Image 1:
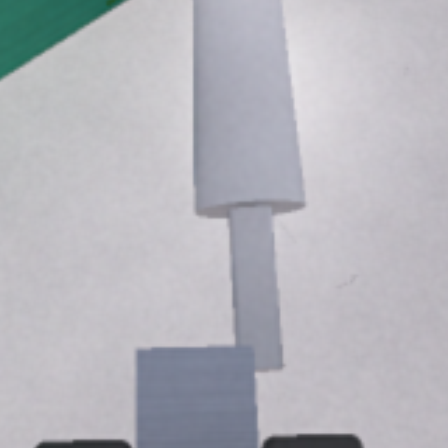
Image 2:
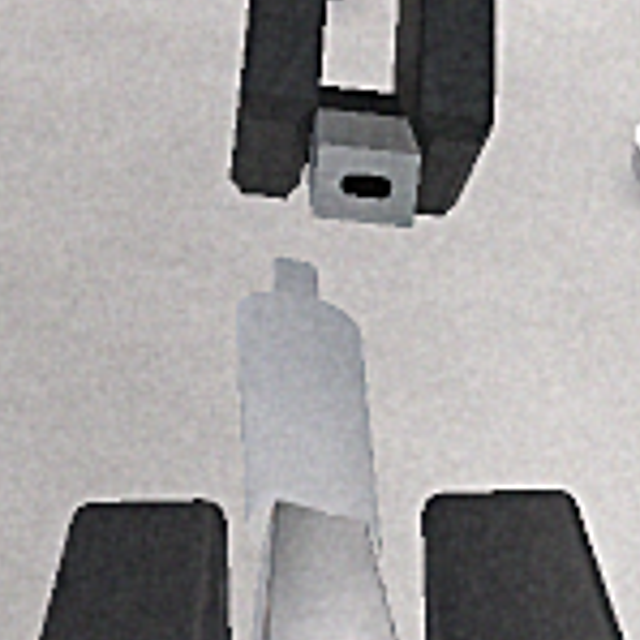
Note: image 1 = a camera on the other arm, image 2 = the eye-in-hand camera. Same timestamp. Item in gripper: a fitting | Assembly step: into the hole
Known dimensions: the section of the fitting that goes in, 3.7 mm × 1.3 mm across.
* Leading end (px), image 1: (260, 370)
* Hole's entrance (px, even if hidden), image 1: (194, 355)
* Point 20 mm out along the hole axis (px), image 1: (188, 96)
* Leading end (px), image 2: (294, 267)
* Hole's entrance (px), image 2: (366, 186)
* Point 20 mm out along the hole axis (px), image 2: (382, 260)
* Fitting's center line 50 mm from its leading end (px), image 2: (316, 576)
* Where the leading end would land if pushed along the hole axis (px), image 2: (294, 267)
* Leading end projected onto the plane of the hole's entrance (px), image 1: (260, 372)
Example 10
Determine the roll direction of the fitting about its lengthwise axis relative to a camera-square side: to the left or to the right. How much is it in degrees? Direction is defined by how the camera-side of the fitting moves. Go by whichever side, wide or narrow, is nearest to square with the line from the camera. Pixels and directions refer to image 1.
Can't tell exactly from this view: probably between 24° left and 4° right. A closer look or another angle would help.
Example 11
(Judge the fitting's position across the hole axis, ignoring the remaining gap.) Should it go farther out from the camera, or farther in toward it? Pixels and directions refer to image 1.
Farther in toward the camera, 7.2 mm.
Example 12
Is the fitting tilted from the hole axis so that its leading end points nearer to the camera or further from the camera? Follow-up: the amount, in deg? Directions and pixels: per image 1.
Nearer, 1°
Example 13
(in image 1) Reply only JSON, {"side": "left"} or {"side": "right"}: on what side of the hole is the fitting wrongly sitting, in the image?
{"side": "right"}
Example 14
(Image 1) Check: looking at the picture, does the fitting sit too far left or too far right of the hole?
Too far right
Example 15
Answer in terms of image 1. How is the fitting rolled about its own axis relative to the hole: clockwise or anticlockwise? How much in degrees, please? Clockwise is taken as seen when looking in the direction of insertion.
Clockwise, 7°
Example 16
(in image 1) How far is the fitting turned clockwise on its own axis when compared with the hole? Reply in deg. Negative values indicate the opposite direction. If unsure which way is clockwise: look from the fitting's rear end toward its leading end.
+7
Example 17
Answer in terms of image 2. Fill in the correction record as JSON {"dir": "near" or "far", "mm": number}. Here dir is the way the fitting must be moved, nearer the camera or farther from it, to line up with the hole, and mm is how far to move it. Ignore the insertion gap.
{"dir": "near", "mm": 5.6}
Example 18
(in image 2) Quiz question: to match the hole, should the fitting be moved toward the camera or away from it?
Toward it
